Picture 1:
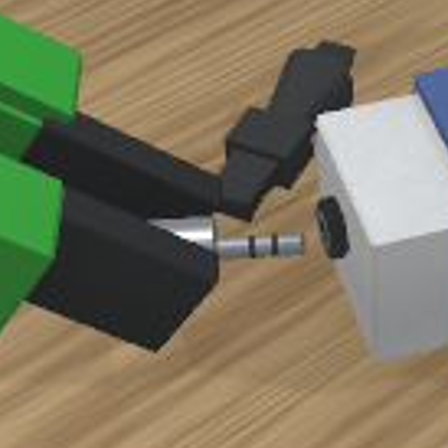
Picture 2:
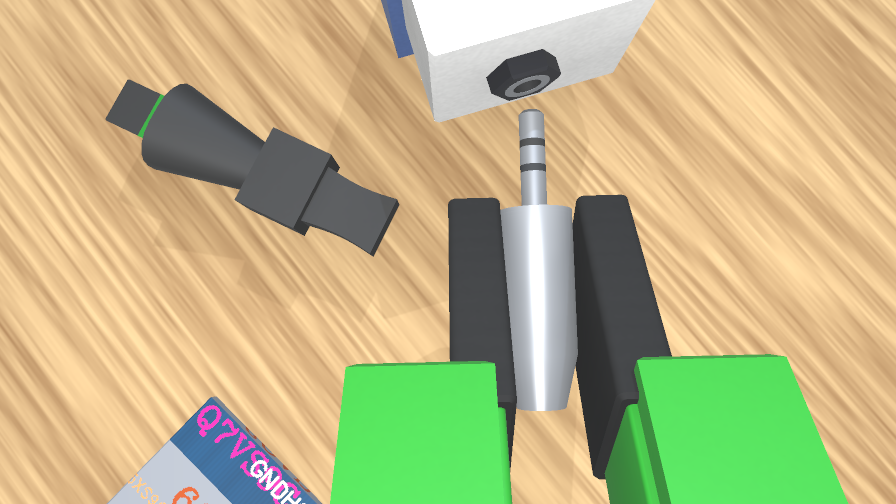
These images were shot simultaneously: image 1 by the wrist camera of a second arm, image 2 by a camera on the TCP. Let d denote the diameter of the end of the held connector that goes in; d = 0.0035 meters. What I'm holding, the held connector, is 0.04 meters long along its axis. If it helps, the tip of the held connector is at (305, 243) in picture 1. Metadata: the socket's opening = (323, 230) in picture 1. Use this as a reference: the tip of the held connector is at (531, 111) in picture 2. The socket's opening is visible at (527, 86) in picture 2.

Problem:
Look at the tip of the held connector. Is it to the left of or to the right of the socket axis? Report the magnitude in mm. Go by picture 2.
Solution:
1 mm left

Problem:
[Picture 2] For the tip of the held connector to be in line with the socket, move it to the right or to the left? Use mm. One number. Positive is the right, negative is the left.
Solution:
1
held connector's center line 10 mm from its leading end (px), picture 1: (241, 247)
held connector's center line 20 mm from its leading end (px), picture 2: (536, 254)
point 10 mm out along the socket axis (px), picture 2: (549, 154)
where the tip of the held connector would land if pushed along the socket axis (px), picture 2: (524, 92)

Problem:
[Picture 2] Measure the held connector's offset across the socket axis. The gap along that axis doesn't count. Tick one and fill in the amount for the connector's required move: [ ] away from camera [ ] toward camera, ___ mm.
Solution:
Toward camera, 2 mm

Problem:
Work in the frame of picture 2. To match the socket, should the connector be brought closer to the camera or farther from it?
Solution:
Closer

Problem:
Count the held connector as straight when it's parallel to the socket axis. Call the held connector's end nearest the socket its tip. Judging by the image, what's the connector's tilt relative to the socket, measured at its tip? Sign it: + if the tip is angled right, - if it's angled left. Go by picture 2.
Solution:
15°
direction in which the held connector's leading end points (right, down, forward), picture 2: [-0.02, -0.99, 0.11]
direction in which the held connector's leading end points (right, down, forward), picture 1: [1.00, -0.06, -0.02]
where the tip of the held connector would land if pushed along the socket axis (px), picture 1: (323, 239)
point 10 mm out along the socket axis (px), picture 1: (260, 244)
